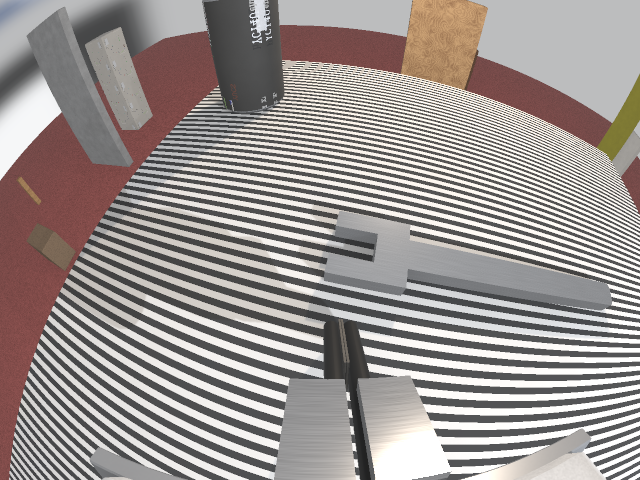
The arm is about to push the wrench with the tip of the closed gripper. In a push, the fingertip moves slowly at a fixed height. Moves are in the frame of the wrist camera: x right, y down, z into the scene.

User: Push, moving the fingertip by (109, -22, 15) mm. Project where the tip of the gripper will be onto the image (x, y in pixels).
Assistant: (508, 275)

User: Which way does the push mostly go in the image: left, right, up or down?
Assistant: right

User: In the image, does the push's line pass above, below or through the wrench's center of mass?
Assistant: Through it

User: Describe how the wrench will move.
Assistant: It slides along with almost no turn.

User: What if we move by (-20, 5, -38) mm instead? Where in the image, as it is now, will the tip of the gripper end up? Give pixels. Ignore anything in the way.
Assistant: (291, 377)
